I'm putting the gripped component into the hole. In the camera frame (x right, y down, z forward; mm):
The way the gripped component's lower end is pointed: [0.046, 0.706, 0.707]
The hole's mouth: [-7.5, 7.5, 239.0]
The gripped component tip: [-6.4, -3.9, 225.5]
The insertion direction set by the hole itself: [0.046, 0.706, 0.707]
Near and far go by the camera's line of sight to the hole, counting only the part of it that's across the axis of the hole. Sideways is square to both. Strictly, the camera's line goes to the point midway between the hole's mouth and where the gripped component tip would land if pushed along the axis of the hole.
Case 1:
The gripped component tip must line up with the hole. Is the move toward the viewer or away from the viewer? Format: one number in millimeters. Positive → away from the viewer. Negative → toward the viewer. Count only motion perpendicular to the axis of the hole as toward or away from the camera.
1.6
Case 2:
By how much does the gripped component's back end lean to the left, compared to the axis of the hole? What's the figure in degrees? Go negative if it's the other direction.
0
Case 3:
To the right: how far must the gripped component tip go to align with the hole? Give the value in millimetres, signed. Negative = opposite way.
-1.7
